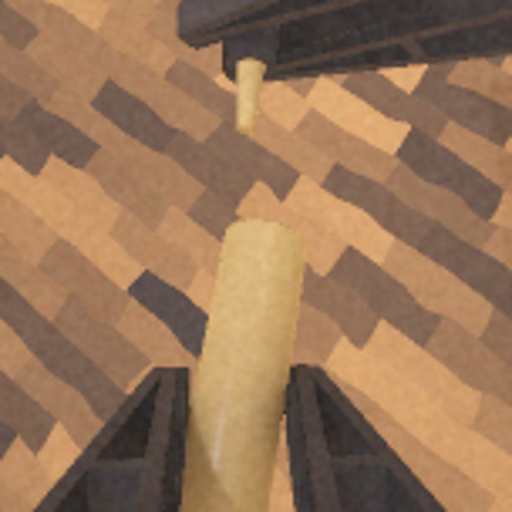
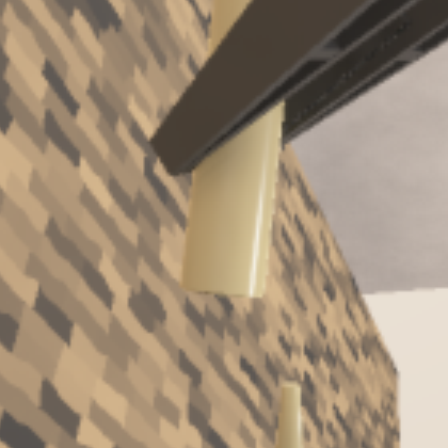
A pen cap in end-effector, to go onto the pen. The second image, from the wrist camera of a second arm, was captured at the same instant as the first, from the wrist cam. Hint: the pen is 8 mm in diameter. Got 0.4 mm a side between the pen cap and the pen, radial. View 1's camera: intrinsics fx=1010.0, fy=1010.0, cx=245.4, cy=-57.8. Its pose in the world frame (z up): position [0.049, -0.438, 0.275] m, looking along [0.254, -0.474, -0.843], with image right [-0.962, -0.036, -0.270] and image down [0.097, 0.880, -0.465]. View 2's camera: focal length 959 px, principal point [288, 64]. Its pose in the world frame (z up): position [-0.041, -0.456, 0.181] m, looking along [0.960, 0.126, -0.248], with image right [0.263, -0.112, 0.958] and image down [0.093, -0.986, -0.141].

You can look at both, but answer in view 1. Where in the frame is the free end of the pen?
[245, 129]

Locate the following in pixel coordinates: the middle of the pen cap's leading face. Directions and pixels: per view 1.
[267, 236]

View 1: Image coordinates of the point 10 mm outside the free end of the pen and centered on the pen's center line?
[240, 197]

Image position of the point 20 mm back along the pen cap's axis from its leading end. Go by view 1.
[241, 384]

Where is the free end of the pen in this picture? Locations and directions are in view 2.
[290, 384]

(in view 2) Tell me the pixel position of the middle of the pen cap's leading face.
[221, 292]

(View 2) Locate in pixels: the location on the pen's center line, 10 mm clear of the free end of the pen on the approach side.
[292, 308]

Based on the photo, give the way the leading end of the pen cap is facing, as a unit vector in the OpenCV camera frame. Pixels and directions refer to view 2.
[-0.10, 0.98, -0.16]

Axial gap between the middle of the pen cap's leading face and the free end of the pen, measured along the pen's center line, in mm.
11.8 mm

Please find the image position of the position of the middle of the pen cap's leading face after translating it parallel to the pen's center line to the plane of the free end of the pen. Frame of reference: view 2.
[219, 380]

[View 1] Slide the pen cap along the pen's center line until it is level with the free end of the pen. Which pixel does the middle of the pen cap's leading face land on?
[272, 158]

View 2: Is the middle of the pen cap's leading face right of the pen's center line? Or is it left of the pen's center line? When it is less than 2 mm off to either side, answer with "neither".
left

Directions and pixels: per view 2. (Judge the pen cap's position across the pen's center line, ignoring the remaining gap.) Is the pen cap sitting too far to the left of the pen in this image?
Yes

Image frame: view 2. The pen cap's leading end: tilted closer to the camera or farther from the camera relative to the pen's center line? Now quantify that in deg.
4 deg closer

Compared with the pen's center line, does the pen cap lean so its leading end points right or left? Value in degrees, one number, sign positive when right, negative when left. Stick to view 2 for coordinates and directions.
-5

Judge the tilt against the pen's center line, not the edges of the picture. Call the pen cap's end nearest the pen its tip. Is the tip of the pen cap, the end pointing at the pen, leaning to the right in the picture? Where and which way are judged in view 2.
No

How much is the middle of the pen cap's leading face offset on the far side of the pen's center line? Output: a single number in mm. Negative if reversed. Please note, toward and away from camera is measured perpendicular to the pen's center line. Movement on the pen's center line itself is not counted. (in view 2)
1.4

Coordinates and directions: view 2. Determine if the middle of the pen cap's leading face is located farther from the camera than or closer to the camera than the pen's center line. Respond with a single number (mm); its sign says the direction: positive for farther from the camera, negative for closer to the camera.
1.4

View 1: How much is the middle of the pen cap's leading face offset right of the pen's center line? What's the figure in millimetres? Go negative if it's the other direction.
4.1

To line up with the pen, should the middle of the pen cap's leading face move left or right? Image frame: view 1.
left
